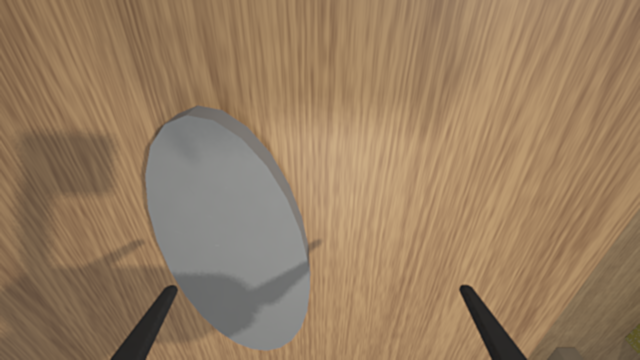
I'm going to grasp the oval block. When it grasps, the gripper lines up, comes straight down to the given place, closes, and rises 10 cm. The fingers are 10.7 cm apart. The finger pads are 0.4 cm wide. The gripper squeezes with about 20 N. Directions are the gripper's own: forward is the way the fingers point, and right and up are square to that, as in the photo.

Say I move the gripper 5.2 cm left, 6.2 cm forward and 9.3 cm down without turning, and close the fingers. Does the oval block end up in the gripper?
Yes
